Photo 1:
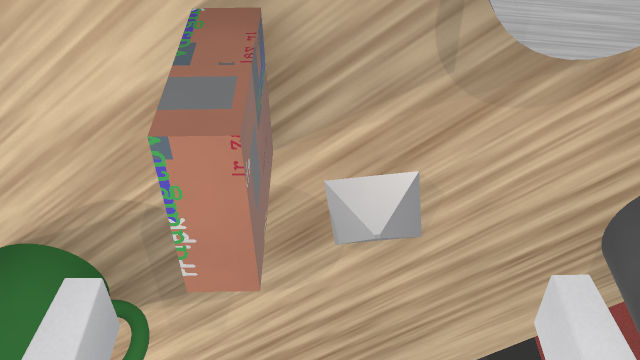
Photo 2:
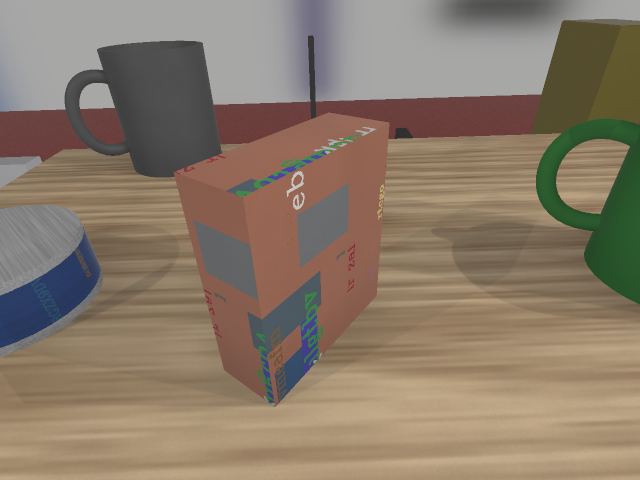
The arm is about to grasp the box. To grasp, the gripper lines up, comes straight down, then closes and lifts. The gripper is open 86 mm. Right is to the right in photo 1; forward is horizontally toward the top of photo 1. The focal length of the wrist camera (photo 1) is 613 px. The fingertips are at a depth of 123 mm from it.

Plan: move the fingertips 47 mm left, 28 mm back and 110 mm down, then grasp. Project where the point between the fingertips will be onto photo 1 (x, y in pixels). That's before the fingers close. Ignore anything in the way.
[196, 102]

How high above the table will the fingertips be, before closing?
57 mm

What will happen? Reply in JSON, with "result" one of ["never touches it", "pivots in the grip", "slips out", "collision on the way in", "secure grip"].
{"result": "secure grip"}

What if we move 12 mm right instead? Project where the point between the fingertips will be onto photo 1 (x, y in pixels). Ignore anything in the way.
[386, 301]

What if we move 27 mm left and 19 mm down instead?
[202, 231]

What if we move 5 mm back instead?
[326, 317]

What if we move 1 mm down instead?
[326, 297]
